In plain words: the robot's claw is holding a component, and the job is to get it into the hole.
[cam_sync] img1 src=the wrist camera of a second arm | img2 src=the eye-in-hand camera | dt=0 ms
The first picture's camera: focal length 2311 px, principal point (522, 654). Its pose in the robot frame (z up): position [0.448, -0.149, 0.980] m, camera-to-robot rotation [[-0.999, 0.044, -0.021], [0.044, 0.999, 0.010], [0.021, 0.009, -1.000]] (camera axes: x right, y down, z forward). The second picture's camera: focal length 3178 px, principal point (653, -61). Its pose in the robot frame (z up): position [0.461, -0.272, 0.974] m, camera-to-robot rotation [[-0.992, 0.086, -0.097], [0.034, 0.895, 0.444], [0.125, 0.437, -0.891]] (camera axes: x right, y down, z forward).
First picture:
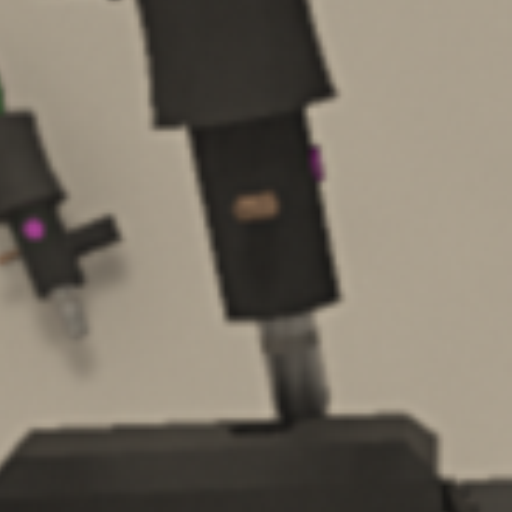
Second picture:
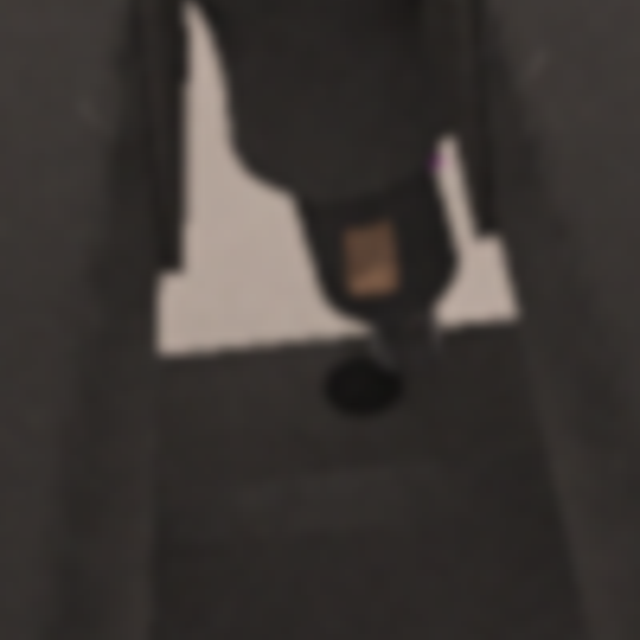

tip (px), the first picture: (304, 416)
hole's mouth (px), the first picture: (261, 428)
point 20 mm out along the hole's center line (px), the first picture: (241, 142)
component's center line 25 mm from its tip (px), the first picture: (235, 63)
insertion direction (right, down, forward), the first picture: [0.04, 0.95, 0.30]
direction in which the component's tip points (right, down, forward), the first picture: [0.16, 0.94, 0.31]
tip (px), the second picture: (412, 352)
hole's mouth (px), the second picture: (364, 385)
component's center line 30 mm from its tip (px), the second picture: (314, 5)
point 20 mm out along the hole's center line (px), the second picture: (342, 154)
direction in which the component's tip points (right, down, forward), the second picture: [0.12, 0.71, 0.70]
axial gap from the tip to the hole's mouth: 0.4 mm
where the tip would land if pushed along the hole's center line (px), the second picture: (412, 356)
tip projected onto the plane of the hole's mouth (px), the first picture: (305, 421)
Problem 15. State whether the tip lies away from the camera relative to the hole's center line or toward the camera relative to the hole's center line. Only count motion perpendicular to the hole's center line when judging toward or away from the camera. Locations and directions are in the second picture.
away
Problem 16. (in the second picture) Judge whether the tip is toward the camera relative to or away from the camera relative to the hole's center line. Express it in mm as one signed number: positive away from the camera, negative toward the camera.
1.9
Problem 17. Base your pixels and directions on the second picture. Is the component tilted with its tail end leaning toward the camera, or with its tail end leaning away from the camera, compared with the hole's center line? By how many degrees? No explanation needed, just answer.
toward, 1 deg
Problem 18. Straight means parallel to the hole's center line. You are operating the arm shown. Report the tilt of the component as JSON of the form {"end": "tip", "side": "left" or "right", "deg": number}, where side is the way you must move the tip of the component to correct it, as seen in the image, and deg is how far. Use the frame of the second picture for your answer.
{"end": "tip", "side": "left", "deg": 7}
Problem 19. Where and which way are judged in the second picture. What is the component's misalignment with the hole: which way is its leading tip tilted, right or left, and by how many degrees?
Right, 7 degrees
